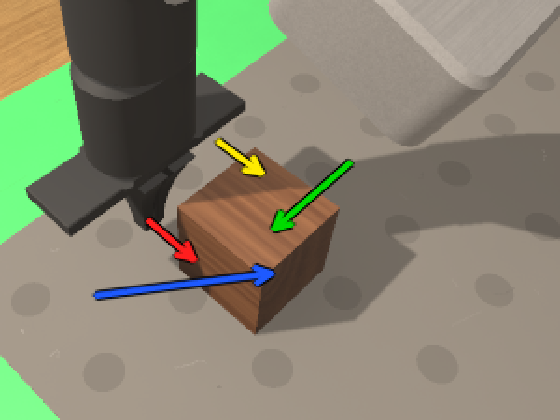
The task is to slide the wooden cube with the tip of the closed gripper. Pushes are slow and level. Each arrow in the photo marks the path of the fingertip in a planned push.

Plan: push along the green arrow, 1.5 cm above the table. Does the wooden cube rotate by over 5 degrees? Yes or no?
No
